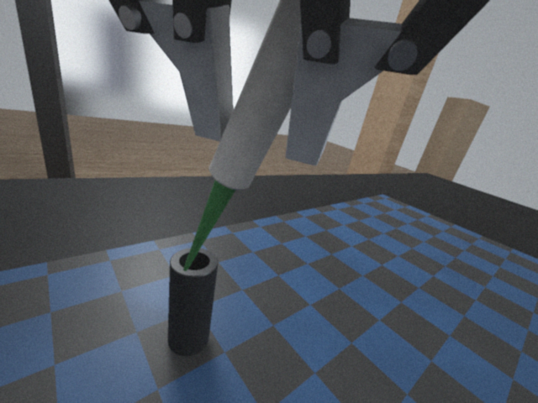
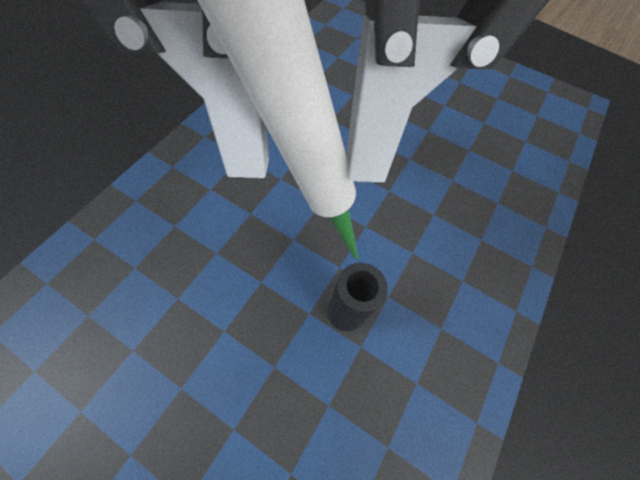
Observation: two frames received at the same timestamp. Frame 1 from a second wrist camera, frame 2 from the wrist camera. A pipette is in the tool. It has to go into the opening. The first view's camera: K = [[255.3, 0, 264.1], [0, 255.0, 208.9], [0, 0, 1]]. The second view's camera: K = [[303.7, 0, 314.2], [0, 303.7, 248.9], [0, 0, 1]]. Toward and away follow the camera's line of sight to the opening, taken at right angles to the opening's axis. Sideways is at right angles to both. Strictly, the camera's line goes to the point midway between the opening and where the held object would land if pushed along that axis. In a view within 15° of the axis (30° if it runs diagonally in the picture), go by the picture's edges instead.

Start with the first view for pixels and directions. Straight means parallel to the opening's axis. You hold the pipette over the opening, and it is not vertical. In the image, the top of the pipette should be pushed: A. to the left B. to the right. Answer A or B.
A
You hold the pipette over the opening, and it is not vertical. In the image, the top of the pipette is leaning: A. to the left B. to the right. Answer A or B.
B
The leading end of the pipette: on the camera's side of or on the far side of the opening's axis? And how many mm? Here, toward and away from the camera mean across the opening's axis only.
camera's side, 11.1 mm
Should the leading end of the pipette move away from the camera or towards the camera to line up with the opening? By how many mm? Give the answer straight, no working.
away, 11.1 mm
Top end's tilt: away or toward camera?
toward
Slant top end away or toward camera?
away
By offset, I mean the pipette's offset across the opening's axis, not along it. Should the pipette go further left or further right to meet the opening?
right
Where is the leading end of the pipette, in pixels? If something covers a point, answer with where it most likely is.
(185, 269)
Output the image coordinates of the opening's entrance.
(194, 260)
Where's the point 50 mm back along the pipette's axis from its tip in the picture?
(232, 170)
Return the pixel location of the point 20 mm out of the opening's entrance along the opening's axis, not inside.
(197, 222)
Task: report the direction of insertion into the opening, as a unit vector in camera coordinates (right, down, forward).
[-0.17, 0.90, 0.41]
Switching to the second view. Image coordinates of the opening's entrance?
(362, 285)
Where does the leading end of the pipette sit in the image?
(356, 257)
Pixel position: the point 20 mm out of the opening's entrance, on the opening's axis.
(372, 269)
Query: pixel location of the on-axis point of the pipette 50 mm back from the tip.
(329, 191)
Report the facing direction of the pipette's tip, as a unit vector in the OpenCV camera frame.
[0.27, 0.41, 0.87]
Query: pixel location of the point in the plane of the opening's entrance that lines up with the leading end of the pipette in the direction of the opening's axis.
(355, 260)
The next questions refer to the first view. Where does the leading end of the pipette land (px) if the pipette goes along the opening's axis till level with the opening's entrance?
(184, 276)
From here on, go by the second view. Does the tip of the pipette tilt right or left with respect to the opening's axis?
right
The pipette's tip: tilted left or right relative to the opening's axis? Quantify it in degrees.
right, 16.3°
